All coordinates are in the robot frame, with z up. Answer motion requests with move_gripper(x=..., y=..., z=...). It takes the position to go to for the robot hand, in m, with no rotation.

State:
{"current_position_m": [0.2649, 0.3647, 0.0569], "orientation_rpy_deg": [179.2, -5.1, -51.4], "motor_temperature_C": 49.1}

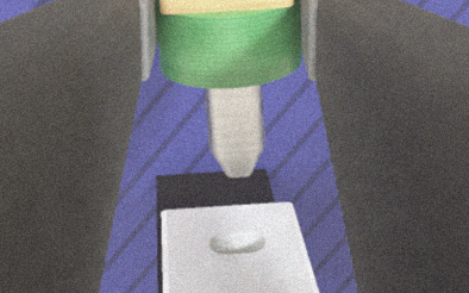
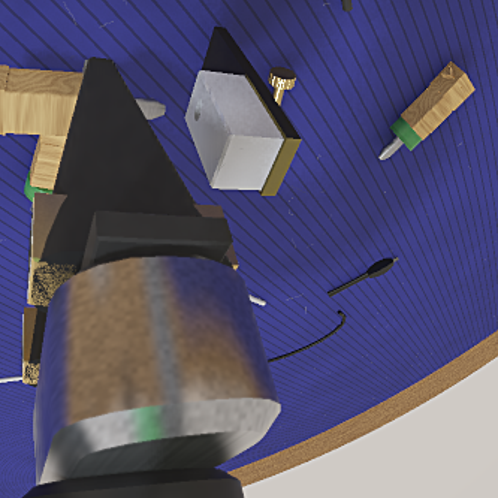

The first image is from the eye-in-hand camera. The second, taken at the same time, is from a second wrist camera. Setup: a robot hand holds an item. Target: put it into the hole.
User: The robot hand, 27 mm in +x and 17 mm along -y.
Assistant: move_gripper(x=0.2919, y=0.3477, z=0.0569)
